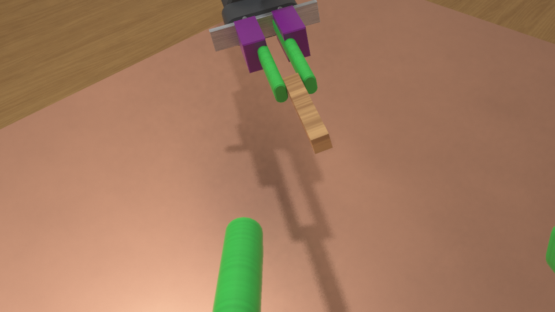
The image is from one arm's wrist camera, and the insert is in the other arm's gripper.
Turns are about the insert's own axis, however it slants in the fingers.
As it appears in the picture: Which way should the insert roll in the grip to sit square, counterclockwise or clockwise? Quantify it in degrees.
clockwise, 5°
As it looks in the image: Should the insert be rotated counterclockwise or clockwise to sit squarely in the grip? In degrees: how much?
clockwise, 5°
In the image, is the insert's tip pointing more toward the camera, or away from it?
toward
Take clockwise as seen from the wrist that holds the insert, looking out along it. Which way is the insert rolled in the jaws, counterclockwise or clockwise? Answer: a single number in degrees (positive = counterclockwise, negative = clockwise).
-5
